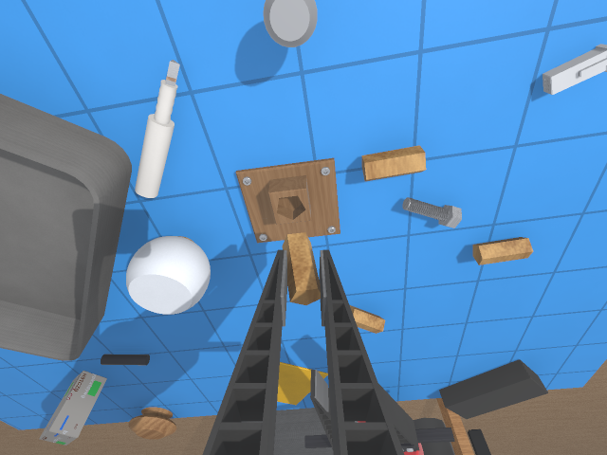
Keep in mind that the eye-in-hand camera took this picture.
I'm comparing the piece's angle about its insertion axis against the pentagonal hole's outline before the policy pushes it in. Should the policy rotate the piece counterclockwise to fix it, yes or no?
Yes.
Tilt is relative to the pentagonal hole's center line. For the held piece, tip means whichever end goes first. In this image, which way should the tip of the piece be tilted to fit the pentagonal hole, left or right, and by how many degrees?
Right, 9 degrees
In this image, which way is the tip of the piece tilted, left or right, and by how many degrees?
Left, 9 degrees
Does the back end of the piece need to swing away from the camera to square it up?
No
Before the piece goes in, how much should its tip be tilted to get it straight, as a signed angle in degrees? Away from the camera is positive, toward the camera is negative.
+11°
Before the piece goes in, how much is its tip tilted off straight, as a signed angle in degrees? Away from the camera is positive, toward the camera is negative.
-11°
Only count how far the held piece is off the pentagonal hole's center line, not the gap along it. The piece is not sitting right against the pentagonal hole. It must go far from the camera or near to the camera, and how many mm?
Near to the camera, by 3.8 mm.
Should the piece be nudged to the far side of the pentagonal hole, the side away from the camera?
No
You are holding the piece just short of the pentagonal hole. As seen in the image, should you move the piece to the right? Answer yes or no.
No
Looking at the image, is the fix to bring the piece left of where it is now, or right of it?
The fix is to bring it left.
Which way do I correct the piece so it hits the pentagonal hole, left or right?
left
